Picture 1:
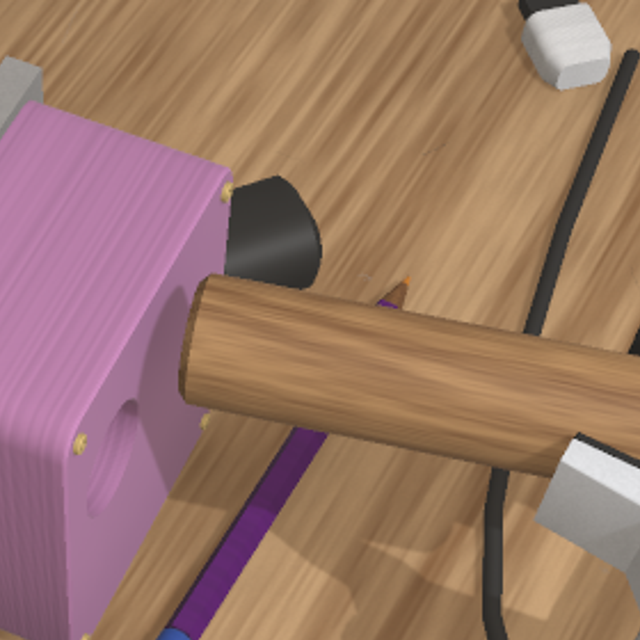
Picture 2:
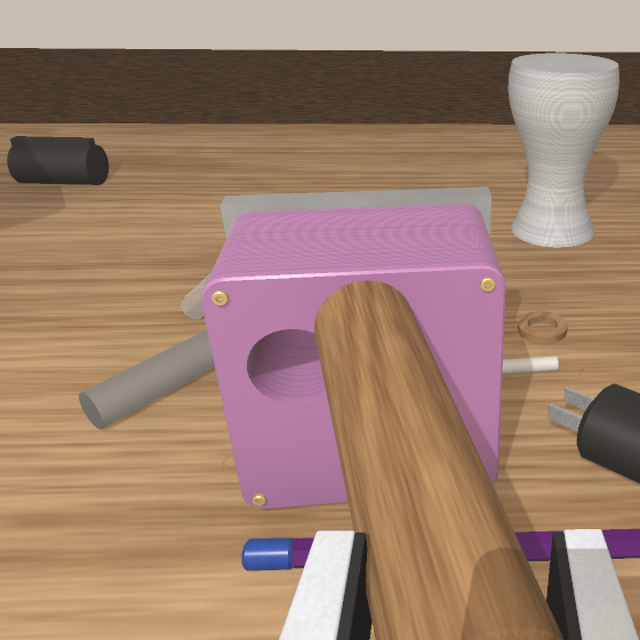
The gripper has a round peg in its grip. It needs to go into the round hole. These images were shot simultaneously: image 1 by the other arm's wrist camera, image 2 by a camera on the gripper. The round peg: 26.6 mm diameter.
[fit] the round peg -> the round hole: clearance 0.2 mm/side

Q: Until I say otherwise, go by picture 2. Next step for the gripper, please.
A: Swing the round peg's tail end 10° left and 2° away from the camera, pivoting on its leading end. Shift the round peg 17 mm left and 23 mm away from the camera. Then push it straight in.
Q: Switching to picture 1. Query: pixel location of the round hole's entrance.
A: x=112, y=459
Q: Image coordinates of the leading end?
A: x=190, y=337
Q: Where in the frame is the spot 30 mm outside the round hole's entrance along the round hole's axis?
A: x=240, y=507
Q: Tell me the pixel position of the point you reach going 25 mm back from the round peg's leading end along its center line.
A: x=307, y=361
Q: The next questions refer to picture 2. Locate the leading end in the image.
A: x=362, y=320
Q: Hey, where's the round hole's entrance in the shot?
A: x=294, y=367
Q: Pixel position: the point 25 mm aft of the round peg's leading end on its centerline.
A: x=379, y=372
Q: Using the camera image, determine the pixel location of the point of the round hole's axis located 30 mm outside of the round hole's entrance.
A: x=281, y=436
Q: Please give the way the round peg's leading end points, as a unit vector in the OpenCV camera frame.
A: [-0.31, -0.45, 0.84]
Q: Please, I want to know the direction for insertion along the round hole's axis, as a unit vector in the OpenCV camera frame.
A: [-0.13, -0.47, 0.87]
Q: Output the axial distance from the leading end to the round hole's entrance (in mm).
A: 8
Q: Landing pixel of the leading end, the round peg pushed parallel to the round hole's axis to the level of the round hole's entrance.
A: x=363, y=306
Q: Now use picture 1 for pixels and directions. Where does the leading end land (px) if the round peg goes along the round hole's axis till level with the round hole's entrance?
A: x=156, y=325
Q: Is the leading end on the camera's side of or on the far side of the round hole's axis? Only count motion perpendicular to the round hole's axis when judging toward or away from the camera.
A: Camera's side
